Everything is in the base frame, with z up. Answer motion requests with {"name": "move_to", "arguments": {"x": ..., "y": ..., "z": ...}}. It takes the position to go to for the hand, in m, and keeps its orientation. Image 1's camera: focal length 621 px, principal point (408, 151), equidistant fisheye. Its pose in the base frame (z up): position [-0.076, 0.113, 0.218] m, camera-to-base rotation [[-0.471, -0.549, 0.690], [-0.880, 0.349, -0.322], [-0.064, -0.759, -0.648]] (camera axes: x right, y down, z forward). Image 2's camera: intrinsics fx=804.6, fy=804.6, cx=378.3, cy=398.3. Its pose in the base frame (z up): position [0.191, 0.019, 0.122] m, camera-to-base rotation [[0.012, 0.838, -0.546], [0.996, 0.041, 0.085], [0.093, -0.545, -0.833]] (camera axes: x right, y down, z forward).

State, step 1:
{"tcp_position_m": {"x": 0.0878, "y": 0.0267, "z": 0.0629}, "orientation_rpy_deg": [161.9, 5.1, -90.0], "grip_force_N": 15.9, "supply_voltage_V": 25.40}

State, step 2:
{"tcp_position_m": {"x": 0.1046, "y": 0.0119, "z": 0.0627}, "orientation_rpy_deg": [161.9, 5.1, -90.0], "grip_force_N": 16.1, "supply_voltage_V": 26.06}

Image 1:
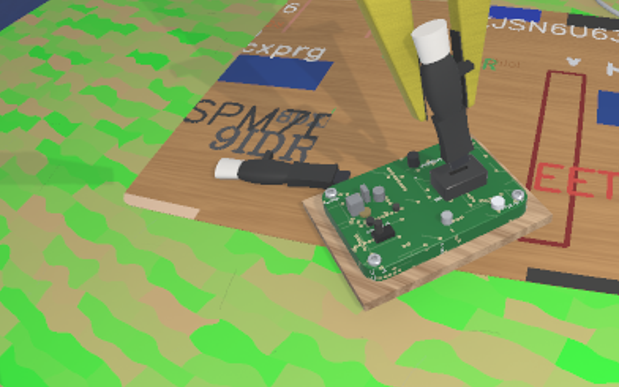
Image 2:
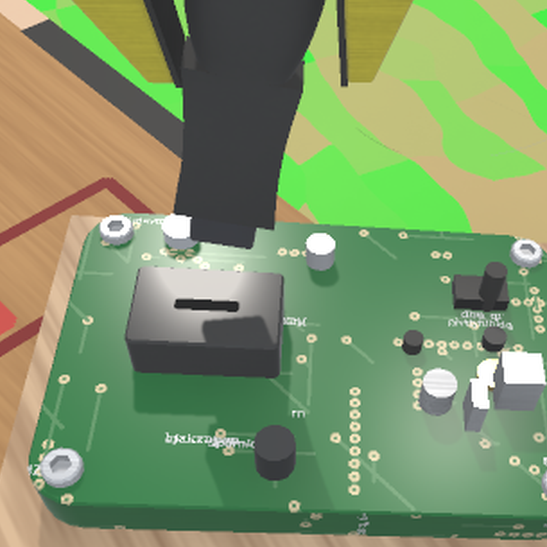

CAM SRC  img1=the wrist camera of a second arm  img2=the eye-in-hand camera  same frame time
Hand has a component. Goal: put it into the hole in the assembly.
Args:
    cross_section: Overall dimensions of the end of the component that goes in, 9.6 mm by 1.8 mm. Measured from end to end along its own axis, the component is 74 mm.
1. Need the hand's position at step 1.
{"x": 0.0878, "y": 0.0267, "z": 0.0629}

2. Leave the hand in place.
{"name": "move_to", "arguments": {"x": 0.1046, "y": 0.0119, "z": 0.0627}}

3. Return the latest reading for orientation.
[161.9, 5.1, -90.0]
